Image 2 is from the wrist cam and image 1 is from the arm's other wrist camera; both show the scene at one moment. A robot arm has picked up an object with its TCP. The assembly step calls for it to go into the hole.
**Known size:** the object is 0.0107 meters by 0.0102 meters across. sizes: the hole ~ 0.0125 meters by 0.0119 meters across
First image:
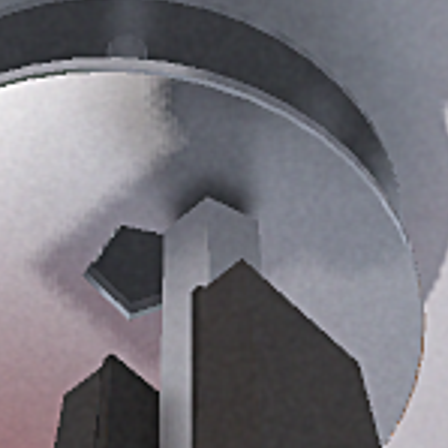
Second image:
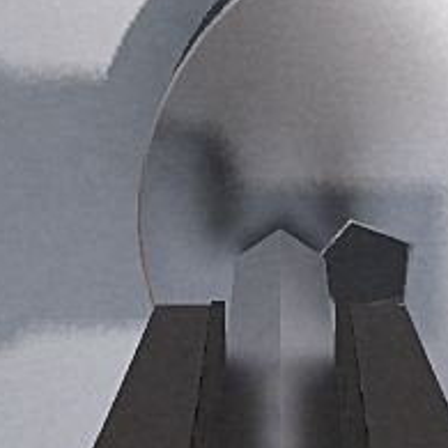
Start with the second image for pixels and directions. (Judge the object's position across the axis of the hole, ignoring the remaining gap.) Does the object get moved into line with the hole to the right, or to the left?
right

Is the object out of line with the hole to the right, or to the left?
left

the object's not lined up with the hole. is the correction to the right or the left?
to the right

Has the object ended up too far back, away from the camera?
No

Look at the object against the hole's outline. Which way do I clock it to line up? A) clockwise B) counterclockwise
B

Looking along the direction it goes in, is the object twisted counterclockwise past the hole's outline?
No.

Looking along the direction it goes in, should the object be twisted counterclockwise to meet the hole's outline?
Yes.
